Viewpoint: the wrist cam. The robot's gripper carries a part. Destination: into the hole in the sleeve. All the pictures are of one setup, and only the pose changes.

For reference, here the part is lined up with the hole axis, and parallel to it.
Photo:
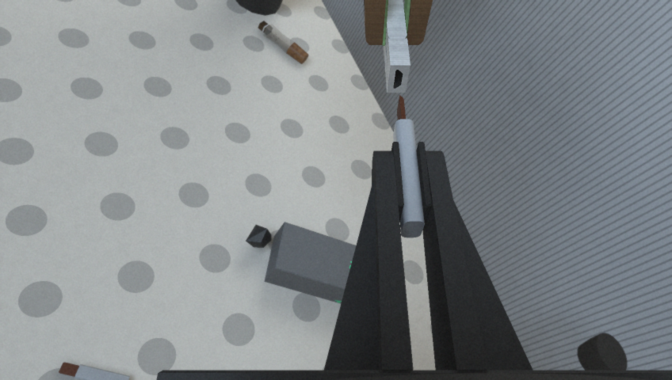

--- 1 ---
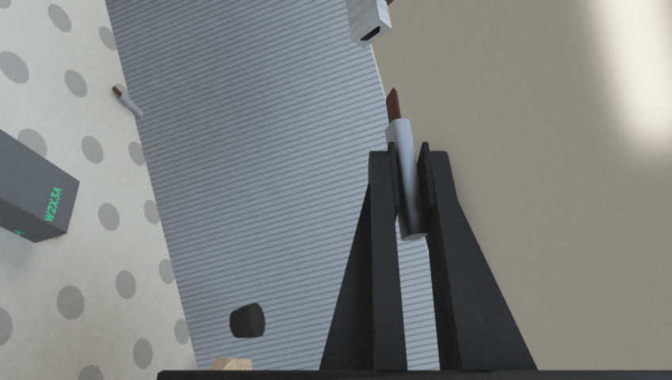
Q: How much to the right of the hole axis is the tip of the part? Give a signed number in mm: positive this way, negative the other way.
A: 2.3
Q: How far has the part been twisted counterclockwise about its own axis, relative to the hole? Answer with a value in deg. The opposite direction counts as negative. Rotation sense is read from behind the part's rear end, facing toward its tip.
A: 34
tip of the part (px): [391, 92]
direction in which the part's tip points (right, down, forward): [-0.11, -0.95, 0.29]

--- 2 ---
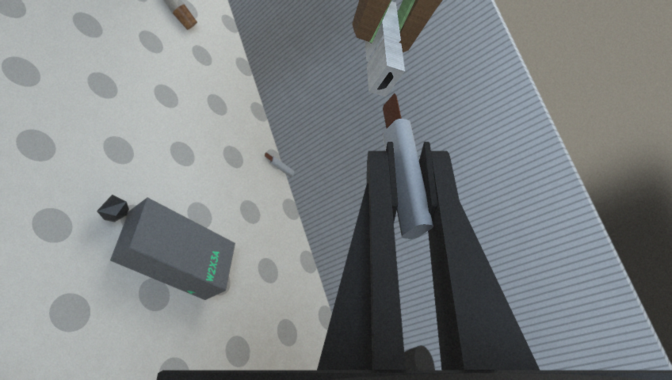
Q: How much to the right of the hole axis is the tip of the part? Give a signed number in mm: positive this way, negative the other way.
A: 0.5
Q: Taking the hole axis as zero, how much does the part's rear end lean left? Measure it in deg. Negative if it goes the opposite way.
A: -4
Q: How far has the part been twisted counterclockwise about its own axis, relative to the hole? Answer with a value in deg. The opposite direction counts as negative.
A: -4
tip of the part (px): [390, 99]
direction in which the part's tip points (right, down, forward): [-0.11, -0.88, 0.47]

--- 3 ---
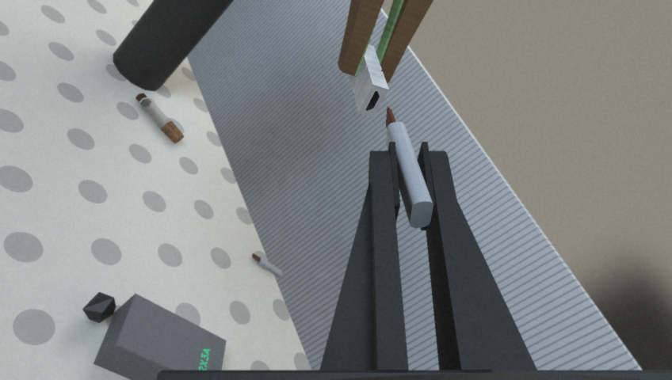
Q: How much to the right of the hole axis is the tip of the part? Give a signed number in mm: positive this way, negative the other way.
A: 2.6
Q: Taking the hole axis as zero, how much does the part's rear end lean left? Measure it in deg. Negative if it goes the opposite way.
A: 0
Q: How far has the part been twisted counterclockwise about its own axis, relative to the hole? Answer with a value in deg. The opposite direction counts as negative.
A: 23
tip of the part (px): [388, 114]
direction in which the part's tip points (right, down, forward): [-0.11, -0.69, 0.72]

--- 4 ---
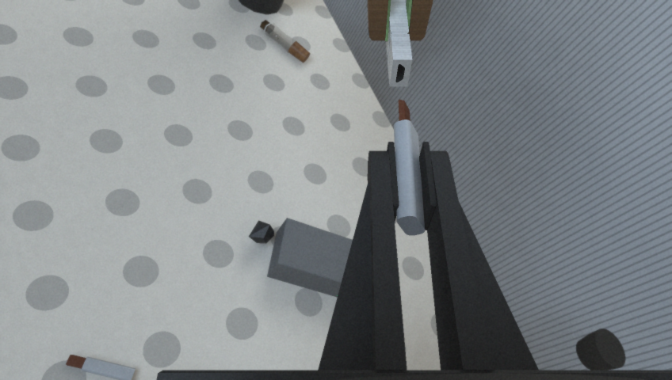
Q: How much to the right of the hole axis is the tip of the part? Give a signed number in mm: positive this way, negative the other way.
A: 0.3
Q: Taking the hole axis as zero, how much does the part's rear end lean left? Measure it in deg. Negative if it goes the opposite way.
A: 2
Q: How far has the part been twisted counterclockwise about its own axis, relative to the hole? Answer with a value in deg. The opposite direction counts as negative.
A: 28
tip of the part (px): [404, 105]
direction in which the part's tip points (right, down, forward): [0.05, -0.81, 0.59]

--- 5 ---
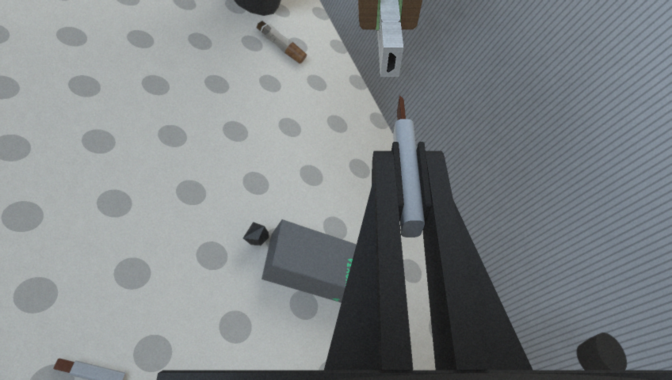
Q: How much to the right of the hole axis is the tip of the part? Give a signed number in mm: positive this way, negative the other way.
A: 1.2
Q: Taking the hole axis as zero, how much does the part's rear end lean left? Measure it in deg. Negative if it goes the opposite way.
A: 0
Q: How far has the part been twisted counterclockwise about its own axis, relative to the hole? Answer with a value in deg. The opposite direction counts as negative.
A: 0
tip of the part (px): [400, 102]
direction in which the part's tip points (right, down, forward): [0.00, -0.85, 0.53]

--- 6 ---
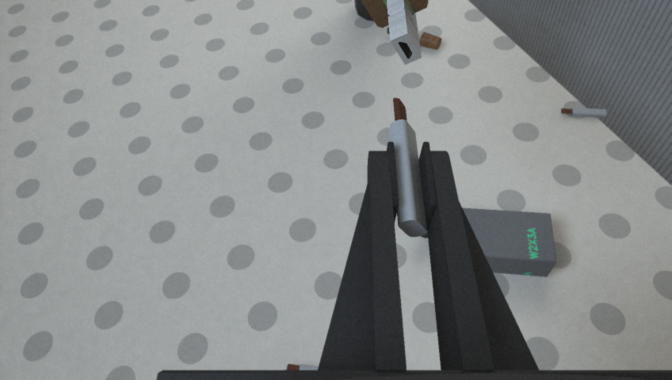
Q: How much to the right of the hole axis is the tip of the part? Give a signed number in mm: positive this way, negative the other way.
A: -2.8
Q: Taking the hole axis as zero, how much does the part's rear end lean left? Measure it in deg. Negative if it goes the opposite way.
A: 0
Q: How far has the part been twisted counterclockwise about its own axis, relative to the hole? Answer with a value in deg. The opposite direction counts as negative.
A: 1
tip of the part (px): [400, 103]
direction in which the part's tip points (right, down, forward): [0.00, -0.84, 0.54]
